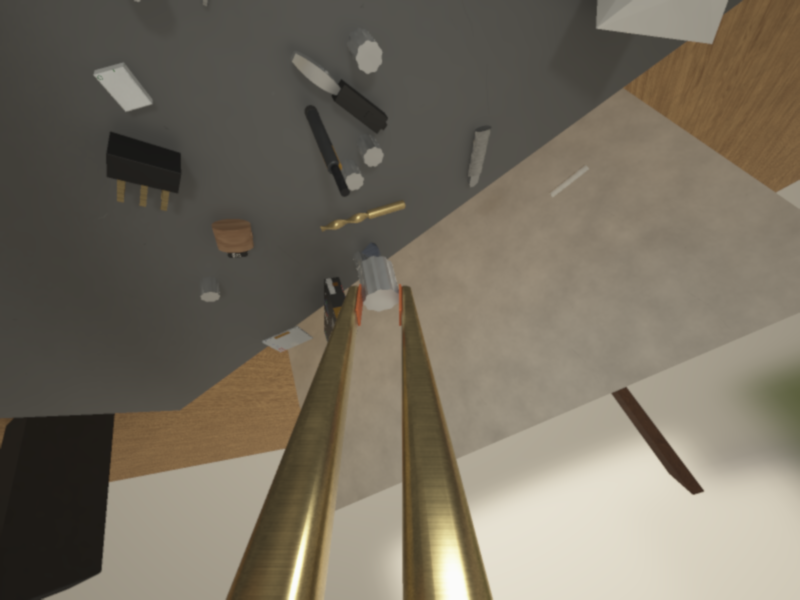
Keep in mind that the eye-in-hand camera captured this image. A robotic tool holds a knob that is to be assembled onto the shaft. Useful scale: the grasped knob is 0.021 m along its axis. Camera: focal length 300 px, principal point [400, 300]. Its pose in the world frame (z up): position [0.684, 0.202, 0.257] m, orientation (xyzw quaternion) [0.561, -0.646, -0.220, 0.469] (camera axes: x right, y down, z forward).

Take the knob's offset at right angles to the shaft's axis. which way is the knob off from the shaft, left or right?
left
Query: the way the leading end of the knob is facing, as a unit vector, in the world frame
[-0.07, -0.16, -0.98]
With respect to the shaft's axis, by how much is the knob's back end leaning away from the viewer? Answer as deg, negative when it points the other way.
-6.0
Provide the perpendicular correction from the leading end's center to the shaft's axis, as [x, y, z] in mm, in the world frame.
[-0.7, -1.1, 0.0]
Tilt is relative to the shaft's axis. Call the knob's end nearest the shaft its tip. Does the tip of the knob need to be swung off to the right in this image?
No.
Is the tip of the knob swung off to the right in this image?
Yes.
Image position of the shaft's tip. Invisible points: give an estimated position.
[345, 192]
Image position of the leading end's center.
[375, 267]
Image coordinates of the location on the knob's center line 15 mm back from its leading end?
[379, 290]
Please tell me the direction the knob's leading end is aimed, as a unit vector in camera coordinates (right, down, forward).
[-0.20, -0.81, 0.55]
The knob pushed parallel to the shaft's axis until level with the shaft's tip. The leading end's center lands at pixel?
[343, 192]
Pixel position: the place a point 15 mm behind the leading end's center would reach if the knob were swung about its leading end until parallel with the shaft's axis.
[384, 290]
